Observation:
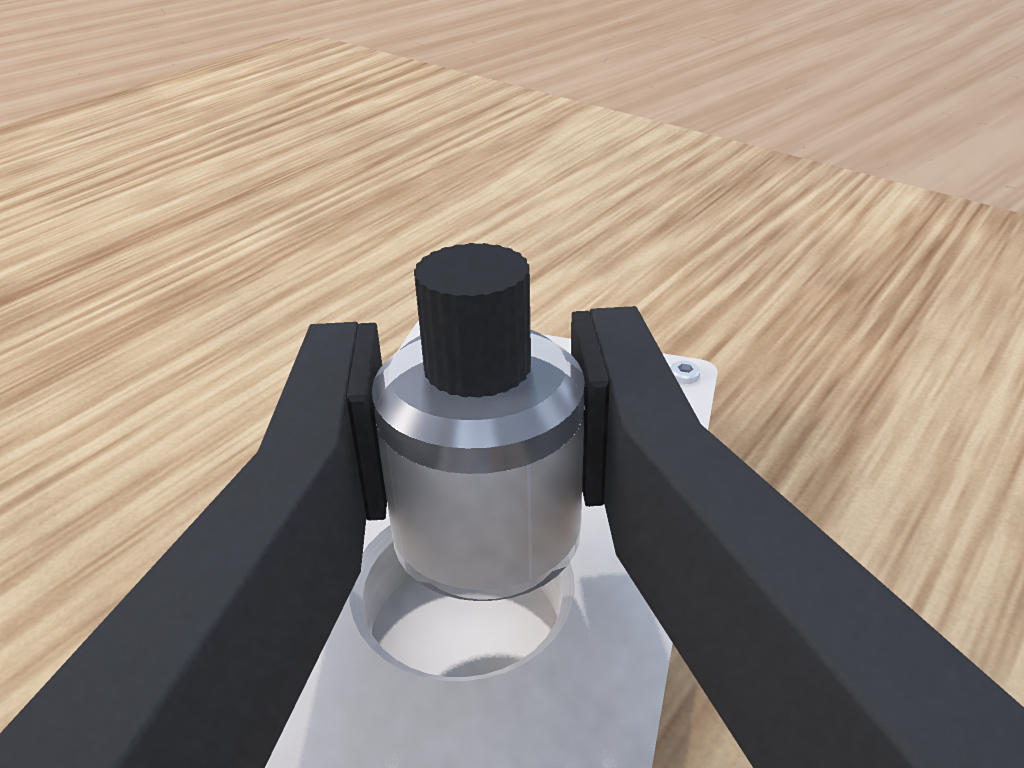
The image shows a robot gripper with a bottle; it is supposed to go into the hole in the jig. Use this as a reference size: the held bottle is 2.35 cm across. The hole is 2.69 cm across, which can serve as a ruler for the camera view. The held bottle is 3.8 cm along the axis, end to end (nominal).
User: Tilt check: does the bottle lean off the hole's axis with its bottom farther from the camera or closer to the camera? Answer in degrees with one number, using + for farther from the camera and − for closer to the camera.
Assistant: -3
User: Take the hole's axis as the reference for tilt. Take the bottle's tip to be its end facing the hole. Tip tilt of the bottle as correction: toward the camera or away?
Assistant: As correction, the tip should be tilted 3° away from the camera.
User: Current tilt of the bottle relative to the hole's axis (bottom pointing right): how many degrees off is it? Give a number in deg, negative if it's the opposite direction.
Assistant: 1
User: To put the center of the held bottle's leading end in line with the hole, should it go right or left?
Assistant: Left
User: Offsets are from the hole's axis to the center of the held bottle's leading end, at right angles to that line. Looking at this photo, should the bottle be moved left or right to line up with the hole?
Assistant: It should be moved left.
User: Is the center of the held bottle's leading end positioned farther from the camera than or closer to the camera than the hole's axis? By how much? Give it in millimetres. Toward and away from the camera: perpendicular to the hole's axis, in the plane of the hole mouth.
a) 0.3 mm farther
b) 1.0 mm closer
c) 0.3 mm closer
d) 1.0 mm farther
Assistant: b
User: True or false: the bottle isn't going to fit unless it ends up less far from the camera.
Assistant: False
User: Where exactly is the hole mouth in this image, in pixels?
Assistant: x=462, y=581
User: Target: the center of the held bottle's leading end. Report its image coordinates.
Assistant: x=487, y=540
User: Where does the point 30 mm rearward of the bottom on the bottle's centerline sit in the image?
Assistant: x=475, y=338
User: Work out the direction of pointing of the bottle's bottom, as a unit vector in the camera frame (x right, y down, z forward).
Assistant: [0.03, 0.82, 0.57]
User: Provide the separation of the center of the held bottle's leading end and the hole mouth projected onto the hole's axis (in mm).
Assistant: 9.0 mm
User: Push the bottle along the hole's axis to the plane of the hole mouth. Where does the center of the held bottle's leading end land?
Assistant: x=489, y=585
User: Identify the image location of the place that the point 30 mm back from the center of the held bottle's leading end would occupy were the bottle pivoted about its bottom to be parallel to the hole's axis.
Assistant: x=481, y=347
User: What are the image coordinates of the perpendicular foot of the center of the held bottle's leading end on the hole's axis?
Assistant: x=459, y=536
